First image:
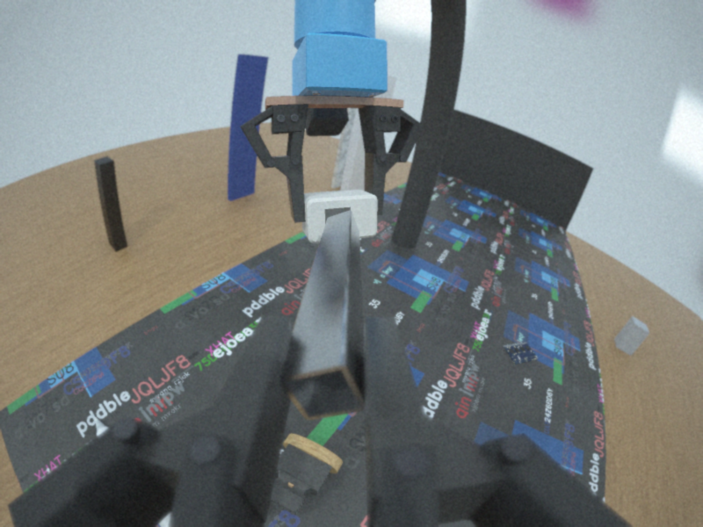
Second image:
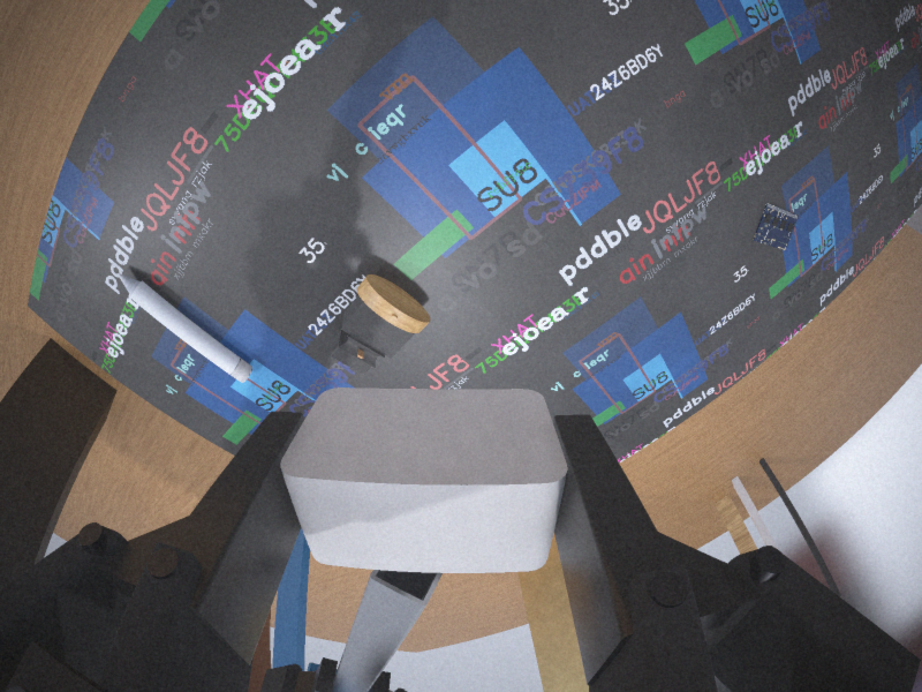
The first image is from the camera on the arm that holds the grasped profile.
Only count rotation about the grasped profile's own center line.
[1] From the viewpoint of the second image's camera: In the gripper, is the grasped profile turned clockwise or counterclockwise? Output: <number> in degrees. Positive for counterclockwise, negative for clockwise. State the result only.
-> -19
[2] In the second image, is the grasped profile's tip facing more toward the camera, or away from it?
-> toward
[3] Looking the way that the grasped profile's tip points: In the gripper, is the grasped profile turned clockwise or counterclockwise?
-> counterclockwise
